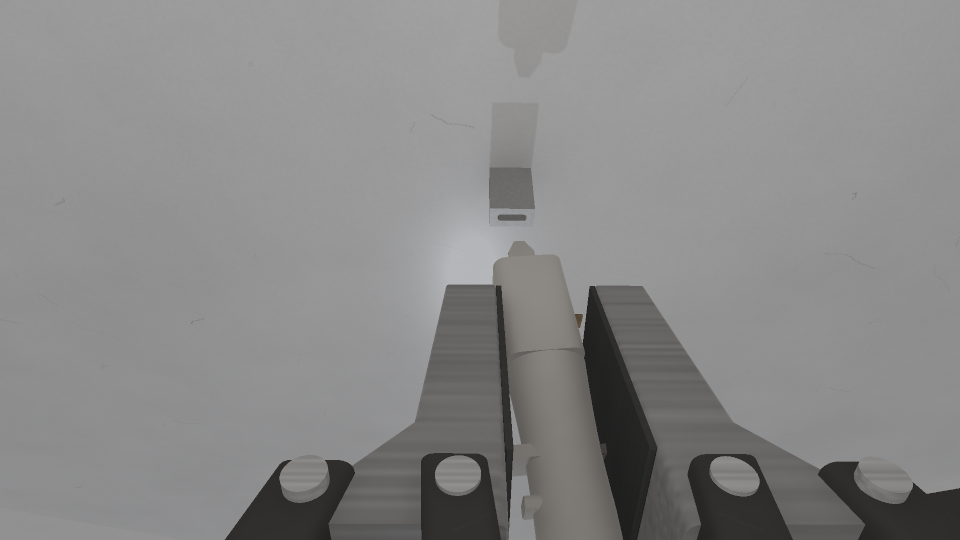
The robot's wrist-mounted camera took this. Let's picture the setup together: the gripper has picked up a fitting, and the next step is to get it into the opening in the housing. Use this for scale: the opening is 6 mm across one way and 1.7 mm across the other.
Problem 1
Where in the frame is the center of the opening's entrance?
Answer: (512,217)
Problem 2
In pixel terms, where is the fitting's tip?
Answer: (518,241)
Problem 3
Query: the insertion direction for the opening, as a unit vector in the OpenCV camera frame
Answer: [0.00, -0.74, 0.67]
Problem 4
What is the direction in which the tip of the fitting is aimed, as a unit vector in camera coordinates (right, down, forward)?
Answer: [-0.10, -0.74, 0.66]
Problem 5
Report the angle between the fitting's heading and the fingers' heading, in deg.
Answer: 21
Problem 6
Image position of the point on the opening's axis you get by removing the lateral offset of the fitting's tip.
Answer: (513,241)
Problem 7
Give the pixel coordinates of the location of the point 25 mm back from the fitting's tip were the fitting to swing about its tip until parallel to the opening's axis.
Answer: (525,342)
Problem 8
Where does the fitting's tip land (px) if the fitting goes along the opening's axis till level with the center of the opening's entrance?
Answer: (517,218)
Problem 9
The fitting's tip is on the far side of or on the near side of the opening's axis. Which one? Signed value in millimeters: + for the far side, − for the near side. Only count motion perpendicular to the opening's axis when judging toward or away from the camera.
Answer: 0
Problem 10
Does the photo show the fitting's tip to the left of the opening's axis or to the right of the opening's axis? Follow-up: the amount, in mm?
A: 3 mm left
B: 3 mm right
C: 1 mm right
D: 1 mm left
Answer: C
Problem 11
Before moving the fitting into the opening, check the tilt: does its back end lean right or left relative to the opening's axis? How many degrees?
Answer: 6 degrees right
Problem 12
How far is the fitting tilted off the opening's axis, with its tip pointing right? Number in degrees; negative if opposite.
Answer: -6
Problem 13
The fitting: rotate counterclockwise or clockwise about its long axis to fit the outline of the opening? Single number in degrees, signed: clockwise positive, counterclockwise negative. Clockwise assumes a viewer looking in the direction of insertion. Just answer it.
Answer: 0
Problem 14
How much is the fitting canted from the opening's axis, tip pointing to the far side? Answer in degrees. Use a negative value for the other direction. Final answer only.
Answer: -1
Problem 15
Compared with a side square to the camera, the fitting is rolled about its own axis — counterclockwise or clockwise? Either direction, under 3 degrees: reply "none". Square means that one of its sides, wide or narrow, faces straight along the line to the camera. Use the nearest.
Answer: Clockwise
